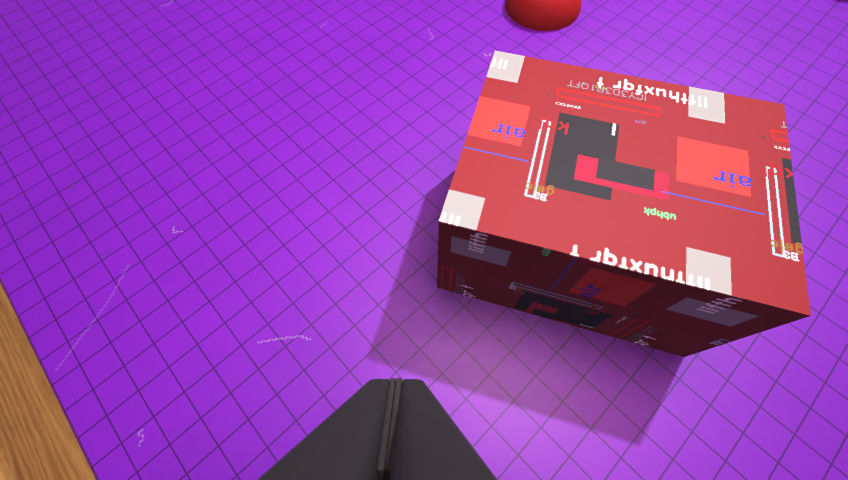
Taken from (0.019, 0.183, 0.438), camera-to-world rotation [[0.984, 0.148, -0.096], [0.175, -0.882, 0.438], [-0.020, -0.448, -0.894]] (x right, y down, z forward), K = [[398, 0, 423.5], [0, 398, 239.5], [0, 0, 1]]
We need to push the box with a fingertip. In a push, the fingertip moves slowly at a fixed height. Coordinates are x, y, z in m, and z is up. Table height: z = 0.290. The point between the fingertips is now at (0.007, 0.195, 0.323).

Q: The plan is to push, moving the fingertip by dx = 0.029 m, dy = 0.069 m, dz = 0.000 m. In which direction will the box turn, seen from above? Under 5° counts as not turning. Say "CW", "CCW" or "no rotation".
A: CW

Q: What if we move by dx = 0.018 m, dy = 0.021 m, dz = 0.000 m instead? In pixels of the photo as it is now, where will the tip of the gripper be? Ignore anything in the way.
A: (470, 320)

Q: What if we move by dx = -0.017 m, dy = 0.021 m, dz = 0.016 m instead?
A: (347, 283)

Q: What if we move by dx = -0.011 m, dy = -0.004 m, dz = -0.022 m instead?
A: (366, 398)

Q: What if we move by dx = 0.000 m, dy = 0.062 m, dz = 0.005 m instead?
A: (433, 189)

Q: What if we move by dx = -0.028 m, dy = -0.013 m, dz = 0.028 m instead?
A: (235, 411)

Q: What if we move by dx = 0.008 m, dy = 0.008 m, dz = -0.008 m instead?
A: (431, 366)

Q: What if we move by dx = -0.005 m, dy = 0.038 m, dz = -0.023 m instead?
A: (410, 282)
